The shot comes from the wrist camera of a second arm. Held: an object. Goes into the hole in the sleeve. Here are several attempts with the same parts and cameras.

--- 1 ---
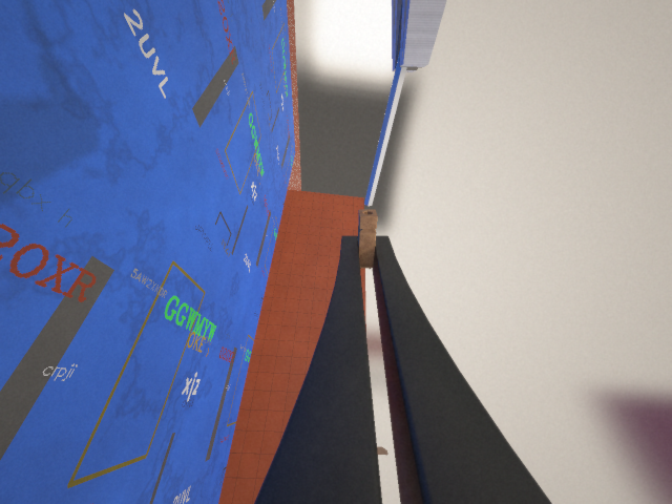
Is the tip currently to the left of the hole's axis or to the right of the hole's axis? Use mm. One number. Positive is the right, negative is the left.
0
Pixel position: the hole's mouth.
(367, 212)
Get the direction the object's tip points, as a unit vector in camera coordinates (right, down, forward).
[-0.16, 0.79, 0.59]

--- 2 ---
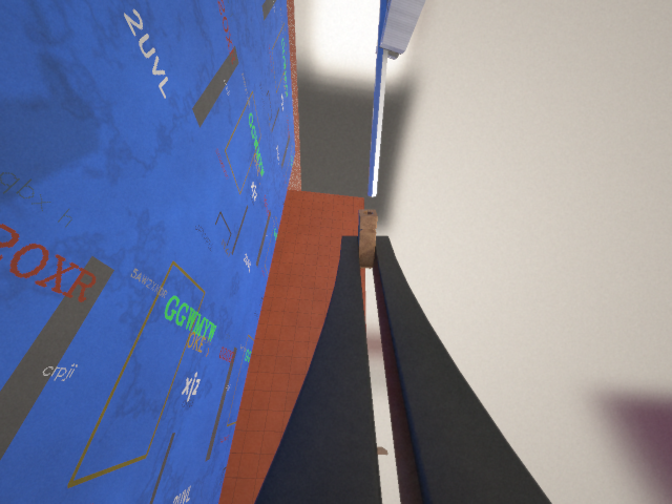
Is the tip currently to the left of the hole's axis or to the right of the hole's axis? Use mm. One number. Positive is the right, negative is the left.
1
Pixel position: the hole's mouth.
(367, 212)
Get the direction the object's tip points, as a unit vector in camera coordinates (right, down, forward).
[0.00, 0.81, 0.58]

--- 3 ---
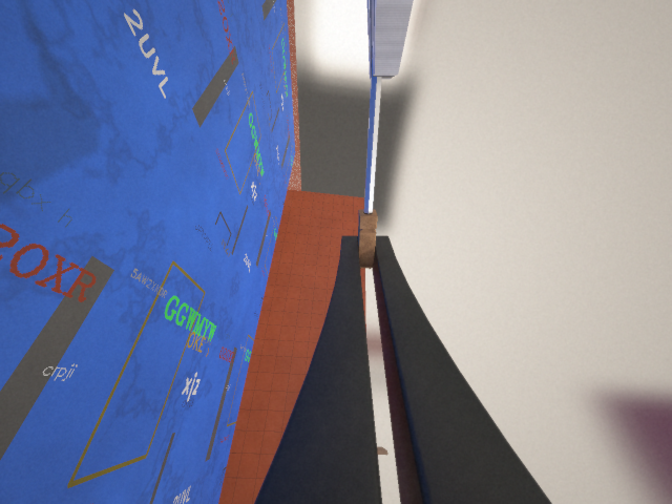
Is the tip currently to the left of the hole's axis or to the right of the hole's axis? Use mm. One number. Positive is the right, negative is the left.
0
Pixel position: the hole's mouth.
(367, 212)
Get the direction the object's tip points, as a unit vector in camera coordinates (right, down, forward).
[0.00, 0.85, 0.52]

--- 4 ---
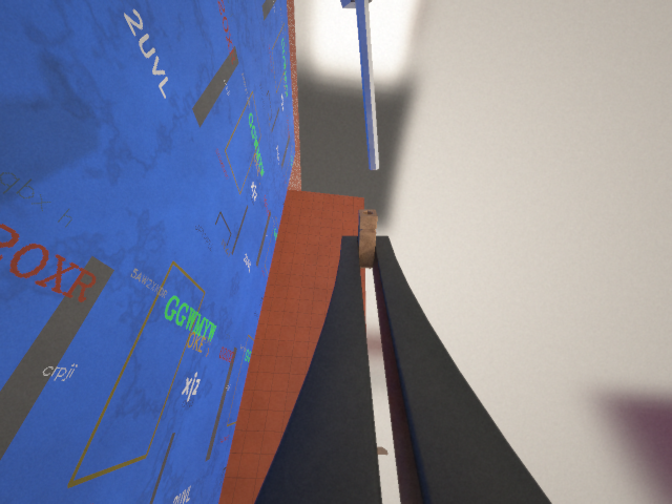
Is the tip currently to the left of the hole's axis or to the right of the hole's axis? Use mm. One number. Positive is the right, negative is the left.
1
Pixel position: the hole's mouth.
(367, 212)
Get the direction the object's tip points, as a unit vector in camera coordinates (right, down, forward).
[0.15, 0.84, 0.52]

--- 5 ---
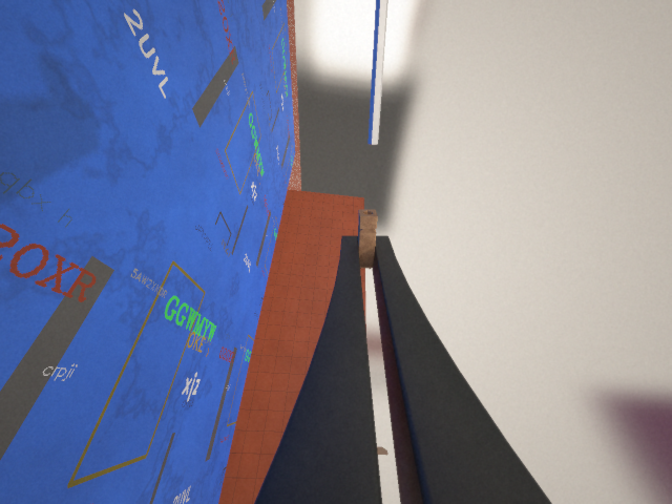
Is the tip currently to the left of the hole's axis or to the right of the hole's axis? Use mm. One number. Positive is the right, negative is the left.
0
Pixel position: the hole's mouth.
(367, 212)
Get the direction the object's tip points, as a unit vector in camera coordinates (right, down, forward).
[0.00, 0.85, 0.52]

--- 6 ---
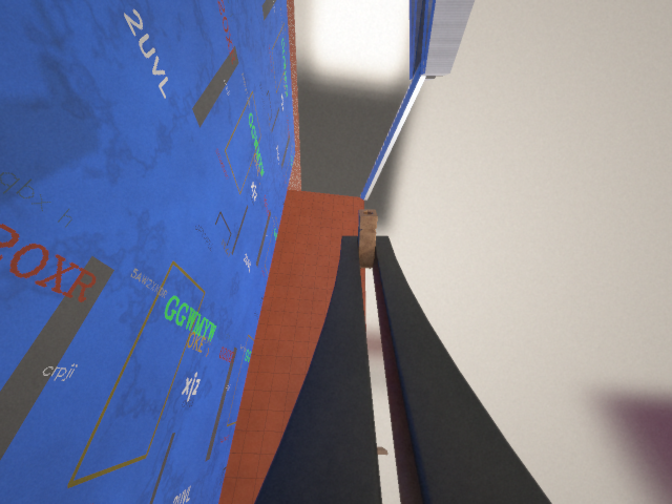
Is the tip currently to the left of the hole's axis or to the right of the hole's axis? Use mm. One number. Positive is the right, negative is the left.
-2
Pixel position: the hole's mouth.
(367, 212)
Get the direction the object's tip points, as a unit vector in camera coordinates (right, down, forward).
[-0.32, 0.68, 0.66]

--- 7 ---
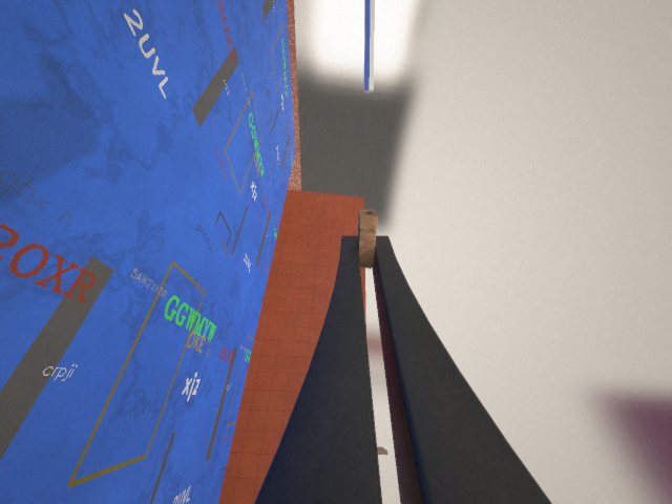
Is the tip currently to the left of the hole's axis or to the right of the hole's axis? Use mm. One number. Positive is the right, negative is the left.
-2
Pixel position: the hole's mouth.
(367, 212)
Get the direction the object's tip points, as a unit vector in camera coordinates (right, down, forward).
[0.02, 0.95, 0.32]

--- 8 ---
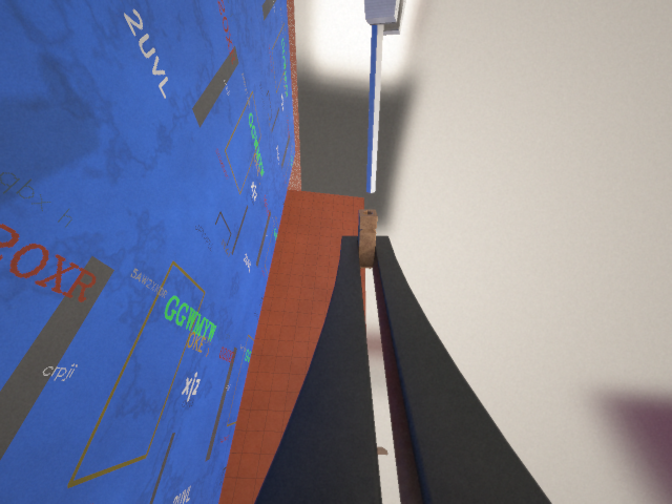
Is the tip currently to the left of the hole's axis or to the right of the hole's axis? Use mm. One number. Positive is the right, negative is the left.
0
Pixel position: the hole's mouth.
(367, 212)
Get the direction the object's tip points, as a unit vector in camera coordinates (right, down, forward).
[0.04, 0.79, 0.61]
